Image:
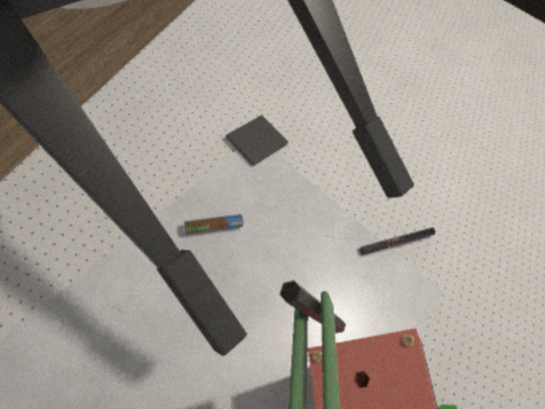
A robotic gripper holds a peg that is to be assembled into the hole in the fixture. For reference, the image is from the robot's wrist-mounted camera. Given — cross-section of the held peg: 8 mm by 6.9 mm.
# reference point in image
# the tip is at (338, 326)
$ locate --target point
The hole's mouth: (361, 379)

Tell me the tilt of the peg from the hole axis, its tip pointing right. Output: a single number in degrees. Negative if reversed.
0
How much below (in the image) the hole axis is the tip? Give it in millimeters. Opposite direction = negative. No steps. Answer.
-23.8
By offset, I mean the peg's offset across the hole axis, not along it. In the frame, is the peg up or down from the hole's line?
It's up from the line in the frame.
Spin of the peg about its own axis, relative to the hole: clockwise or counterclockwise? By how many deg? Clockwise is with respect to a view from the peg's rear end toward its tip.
counterclockwise, 3 degrees
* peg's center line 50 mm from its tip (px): (312, 307)
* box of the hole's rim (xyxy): [353, 370, 369, 388]
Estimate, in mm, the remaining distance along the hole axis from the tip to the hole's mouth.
Unclear from nearly end-on: probably 11 to 36 mm. A side view would help.
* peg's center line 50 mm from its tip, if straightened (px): (312, 307)
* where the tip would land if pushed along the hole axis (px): (348, 332)
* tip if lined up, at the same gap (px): (352, 377)
